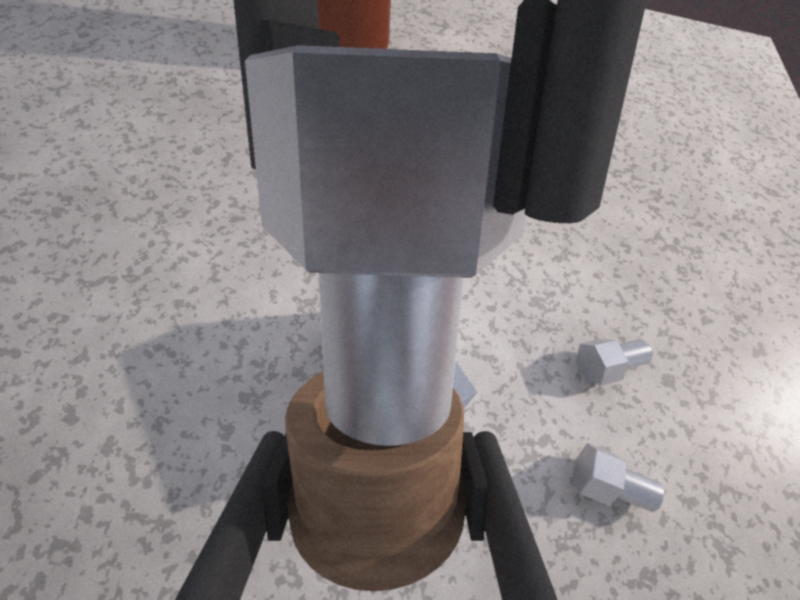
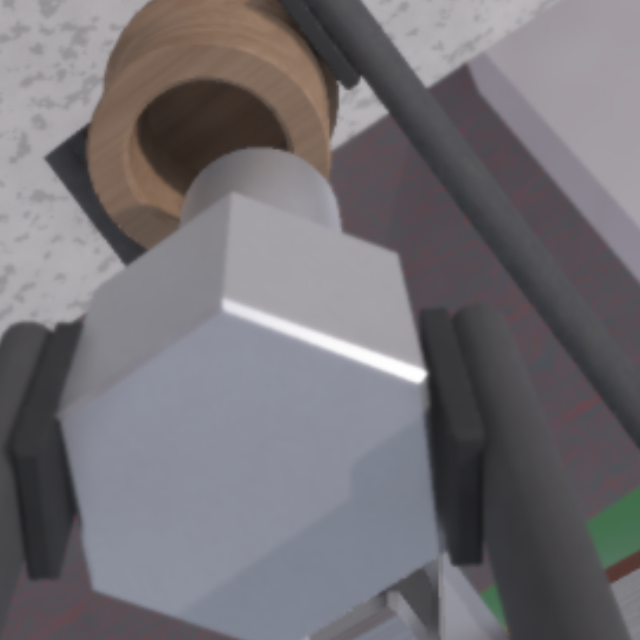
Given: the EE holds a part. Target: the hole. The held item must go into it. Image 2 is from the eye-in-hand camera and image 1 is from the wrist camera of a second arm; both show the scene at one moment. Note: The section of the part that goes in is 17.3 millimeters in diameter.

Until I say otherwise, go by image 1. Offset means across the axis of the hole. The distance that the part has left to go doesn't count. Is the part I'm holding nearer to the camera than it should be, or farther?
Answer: It's nearer than it should be.
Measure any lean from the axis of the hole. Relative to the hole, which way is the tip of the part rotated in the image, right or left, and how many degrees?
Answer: Left, 2 degrees
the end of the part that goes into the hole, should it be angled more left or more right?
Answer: right
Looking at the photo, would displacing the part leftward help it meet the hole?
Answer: Yes
